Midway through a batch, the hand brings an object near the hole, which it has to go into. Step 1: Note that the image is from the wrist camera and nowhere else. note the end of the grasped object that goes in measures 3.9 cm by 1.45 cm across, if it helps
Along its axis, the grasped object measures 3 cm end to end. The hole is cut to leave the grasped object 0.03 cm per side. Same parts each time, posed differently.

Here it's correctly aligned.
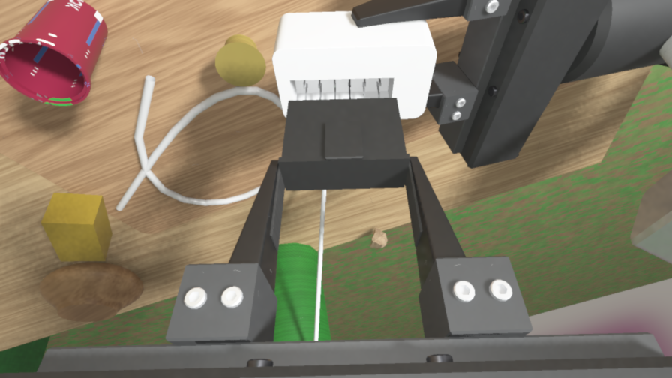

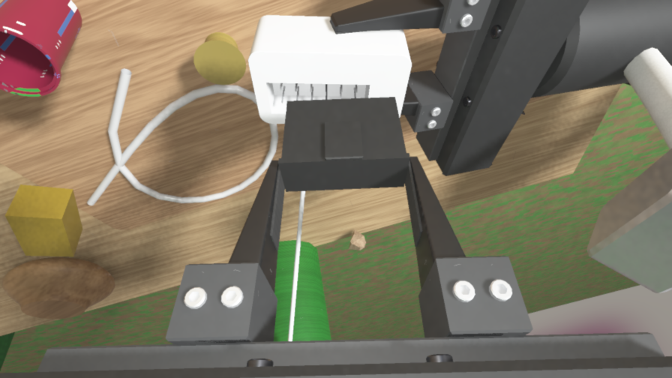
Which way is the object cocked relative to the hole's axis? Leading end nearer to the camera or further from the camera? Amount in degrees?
0.0 deg
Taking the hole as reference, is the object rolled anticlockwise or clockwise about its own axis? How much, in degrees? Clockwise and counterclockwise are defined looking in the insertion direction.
anticlockwise, 3.3 deg
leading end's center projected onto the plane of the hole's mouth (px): (341, 96)
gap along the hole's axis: 11 mm

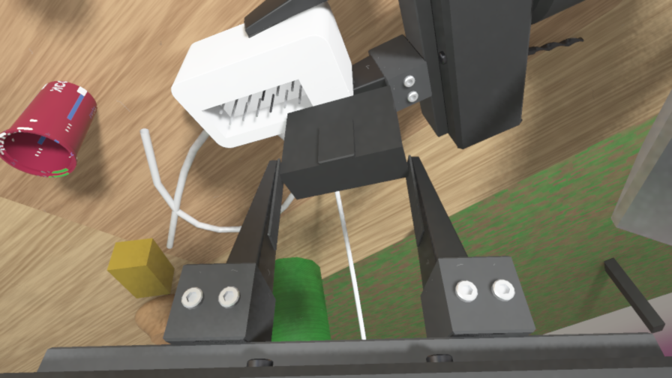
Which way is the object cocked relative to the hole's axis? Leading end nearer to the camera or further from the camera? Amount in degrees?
0.0 deg
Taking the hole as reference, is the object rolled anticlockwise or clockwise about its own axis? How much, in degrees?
clockwise, 1.6 deg
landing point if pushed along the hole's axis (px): (342, 113)
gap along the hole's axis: 0 mm

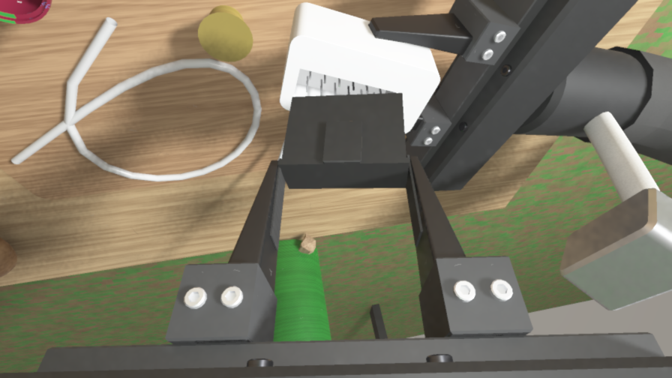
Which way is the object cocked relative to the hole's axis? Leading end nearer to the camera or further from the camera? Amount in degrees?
nearer, 7.3 deg
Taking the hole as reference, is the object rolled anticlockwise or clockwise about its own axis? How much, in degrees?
anticlockwise, 22.2 deg
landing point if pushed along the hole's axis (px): (346, 86)
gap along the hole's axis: 13 mm

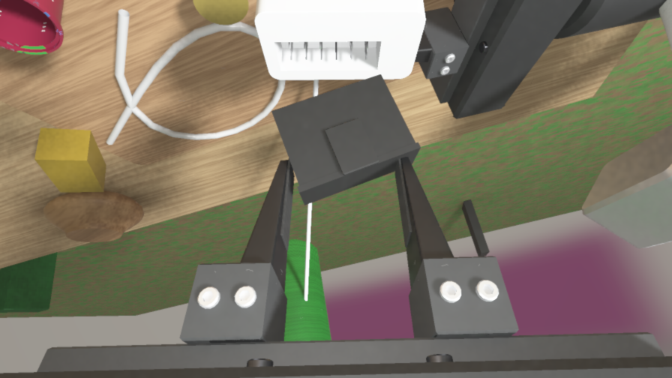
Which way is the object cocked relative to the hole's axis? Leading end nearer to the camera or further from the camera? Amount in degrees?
nearer, 3.2 deg
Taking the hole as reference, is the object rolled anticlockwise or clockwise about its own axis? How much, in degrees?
anticlockwise, 1.2 deg
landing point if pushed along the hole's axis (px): (327, 50)
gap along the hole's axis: 24 mm

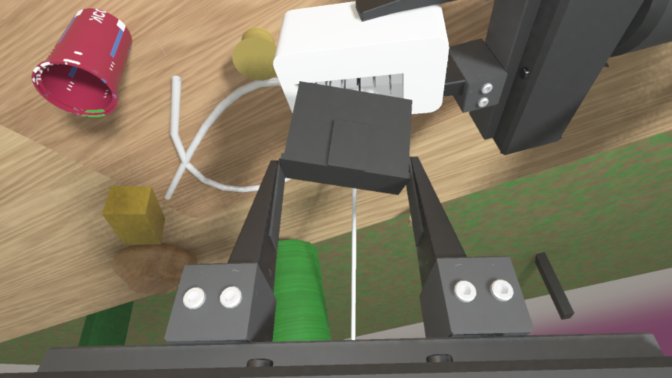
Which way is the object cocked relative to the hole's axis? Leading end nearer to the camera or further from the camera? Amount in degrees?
nearer, 9.2 deg
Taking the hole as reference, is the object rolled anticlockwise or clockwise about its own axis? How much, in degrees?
clockwise, 15.6 deg
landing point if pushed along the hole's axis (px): (354, 89)
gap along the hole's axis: 7 mm

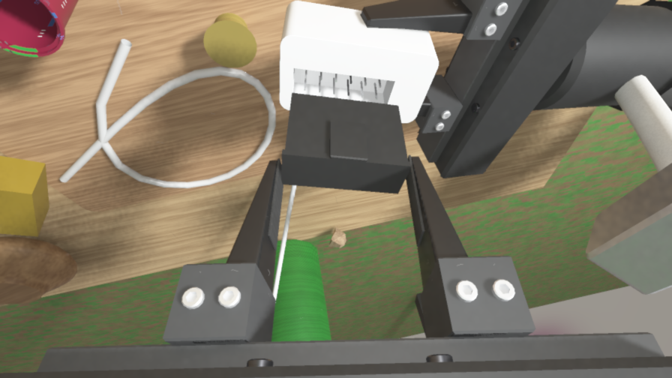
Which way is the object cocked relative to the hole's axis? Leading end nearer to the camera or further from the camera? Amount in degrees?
further, 0.1 deg
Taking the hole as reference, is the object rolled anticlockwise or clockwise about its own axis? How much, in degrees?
0.0 deg
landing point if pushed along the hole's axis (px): (342, 90)
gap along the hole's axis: 14 mm

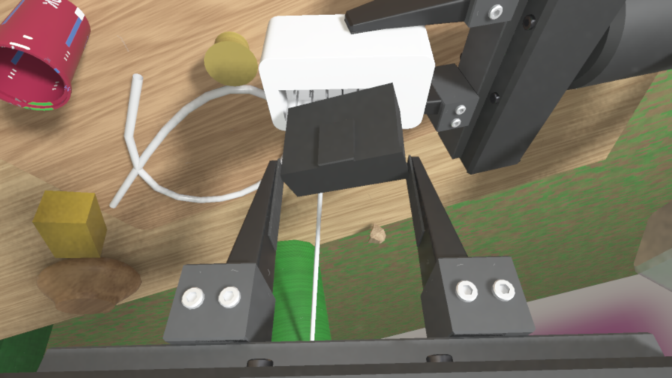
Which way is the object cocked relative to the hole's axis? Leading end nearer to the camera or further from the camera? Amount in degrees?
nearer, 3.1 deg
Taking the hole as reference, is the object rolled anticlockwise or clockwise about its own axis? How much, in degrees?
anticlockwise, 17.3 deg
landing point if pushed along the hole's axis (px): (344, 104)
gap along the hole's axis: 2 mm
